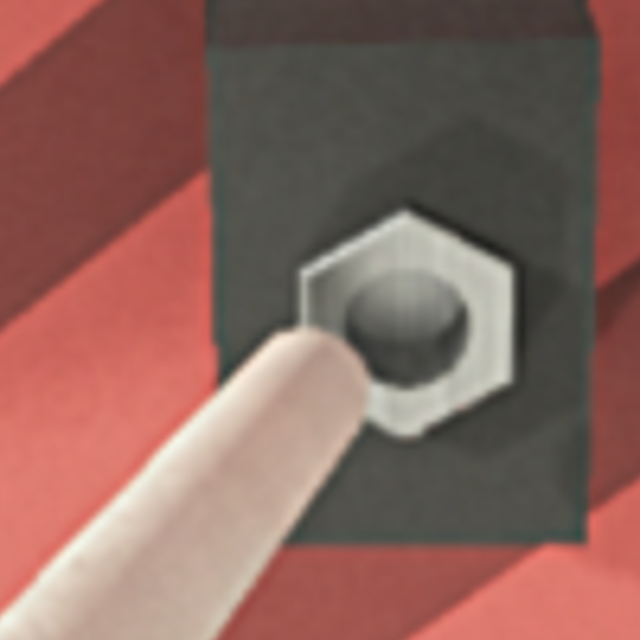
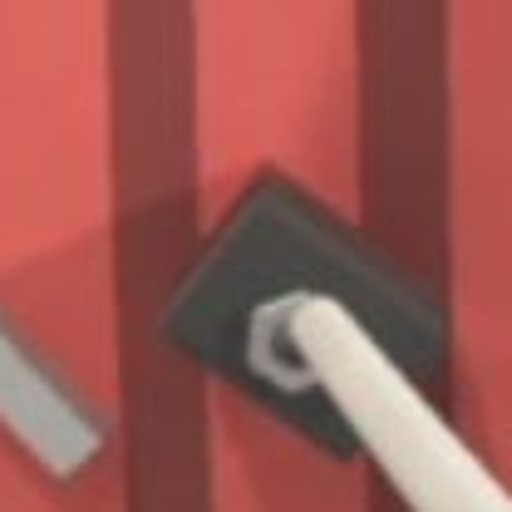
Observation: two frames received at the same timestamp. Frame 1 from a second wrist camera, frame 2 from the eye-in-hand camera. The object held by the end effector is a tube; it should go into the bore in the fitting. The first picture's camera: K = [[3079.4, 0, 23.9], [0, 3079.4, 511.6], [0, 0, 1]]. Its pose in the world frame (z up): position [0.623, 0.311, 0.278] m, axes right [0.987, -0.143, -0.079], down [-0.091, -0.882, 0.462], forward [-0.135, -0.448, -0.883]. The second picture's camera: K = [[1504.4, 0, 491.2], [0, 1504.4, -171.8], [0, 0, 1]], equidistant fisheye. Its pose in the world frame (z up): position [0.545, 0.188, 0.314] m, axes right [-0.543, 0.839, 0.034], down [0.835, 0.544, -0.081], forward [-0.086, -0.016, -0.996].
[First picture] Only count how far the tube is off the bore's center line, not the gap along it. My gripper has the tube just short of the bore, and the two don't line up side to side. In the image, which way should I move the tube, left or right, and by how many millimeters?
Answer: Right, 8 mm

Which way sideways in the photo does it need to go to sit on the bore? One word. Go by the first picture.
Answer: right

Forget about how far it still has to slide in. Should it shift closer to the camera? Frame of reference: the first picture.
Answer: Yes

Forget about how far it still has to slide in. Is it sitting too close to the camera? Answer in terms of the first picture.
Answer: No

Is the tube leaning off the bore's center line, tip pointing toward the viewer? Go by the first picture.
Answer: no

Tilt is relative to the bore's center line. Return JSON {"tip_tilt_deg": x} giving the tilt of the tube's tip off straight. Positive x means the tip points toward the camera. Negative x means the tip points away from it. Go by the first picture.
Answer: {"tip_tilt_deg": -10}
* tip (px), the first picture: (307, 391)
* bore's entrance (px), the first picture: (406, 329)
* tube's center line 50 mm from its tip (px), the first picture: (195, 528)
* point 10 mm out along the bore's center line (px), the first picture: (410, 369)
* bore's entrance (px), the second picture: (297, 344)
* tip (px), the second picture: (318, 325)
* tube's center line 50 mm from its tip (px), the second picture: (393, 421)
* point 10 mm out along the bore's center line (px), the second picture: (296, 361)
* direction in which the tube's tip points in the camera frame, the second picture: [-0.32, 0.03, 0.95]
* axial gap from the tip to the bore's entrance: 11 mm
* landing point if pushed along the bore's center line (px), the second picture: (318, 307)
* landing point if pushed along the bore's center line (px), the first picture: (307, 345)

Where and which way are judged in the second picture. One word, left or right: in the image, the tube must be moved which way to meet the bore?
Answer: left

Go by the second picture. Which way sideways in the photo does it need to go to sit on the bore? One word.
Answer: left

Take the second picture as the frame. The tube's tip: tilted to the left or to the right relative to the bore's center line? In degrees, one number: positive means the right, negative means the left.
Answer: -13

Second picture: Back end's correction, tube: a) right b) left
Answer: b
